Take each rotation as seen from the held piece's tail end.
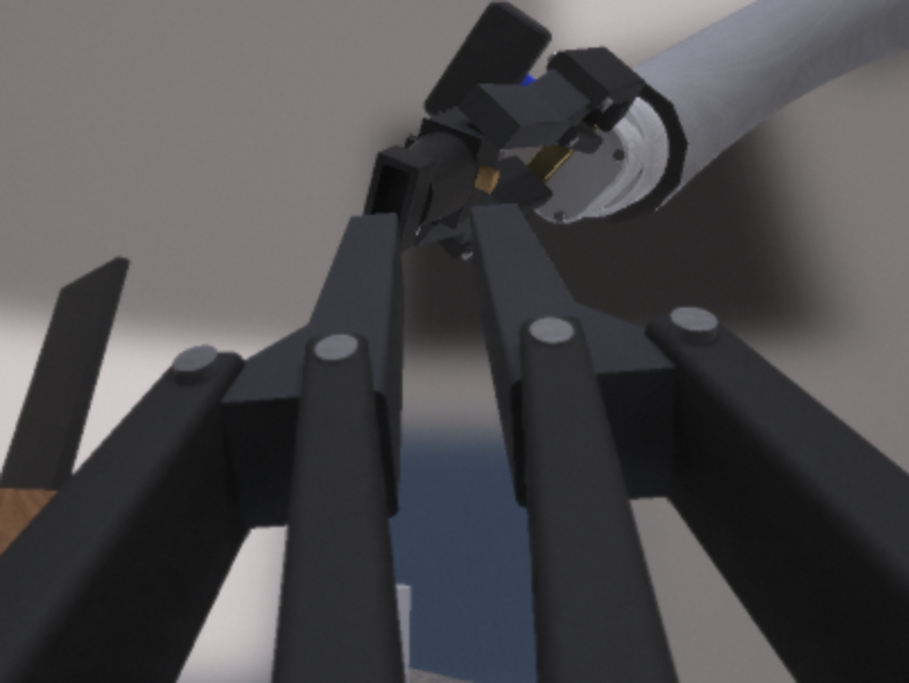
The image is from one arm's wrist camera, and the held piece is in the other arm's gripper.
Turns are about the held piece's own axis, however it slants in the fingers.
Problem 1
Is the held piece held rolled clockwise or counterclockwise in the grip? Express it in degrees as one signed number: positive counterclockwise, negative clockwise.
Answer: -23
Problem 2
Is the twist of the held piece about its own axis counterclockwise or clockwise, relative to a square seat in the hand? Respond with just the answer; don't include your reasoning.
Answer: Clockwise
